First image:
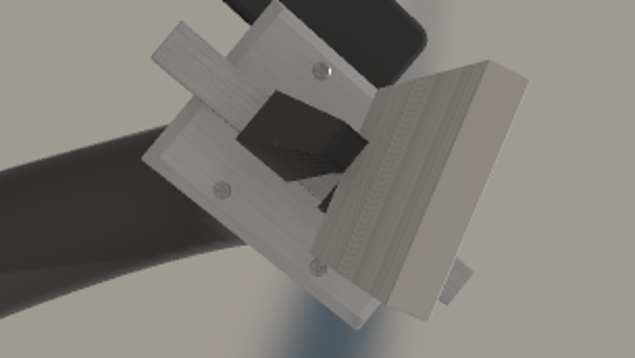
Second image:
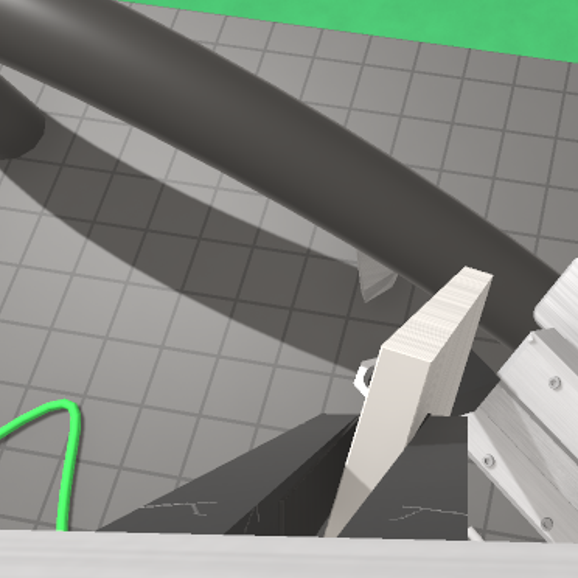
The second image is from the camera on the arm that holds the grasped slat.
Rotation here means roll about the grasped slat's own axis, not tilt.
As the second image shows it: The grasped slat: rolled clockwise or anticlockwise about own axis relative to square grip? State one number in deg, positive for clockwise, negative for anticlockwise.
17
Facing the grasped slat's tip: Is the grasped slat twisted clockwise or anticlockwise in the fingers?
anticlockwise
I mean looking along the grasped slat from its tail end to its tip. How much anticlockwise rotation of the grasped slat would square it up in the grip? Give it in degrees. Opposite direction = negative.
17
